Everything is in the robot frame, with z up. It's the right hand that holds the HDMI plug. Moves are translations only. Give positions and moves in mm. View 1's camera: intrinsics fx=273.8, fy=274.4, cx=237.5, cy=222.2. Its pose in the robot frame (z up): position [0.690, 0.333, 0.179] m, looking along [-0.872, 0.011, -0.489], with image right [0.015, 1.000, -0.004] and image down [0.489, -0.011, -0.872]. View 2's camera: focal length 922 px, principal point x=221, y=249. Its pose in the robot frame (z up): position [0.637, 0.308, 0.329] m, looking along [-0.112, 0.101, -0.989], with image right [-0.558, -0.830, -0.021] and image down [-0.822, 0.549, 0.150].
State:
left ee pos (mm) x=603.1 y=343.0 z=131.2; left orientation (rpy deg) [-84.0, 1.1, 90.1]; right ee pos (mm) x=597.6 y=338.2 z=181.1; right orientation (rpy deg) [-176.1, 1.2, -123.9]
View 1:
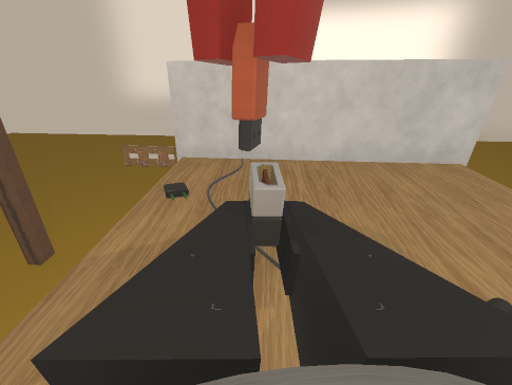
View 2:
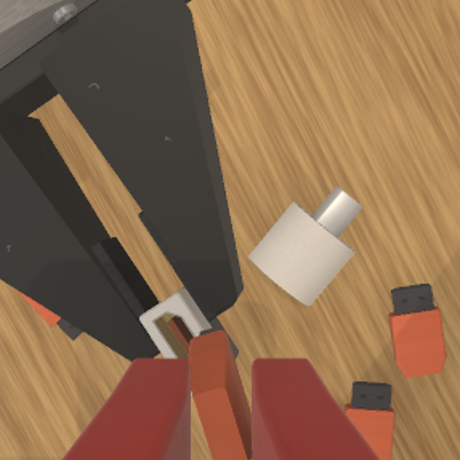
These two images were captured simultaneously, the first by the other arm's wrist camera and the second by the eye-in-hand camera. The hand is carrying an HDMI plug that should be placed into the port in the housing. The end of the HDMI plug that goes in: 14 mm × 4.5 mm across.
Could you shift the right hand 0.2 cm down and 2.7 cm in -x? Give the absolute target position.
x=570.6 y=338.2 z=179.1
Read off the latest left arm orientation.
[-84.0, 1.1, 90.1]
